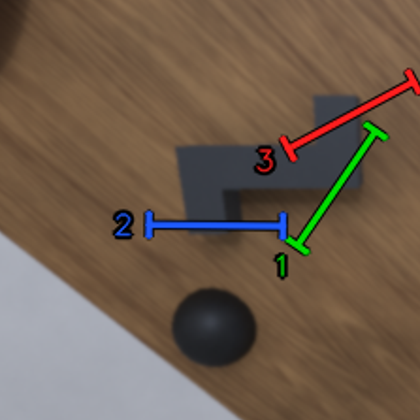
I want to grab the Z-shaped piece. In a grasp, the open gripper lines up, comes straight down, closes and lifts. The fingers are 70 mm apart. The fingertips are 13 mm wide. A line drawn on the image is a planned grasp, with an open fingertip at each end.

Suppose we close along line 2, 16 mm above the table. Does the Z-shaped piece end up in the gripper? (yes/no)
yes
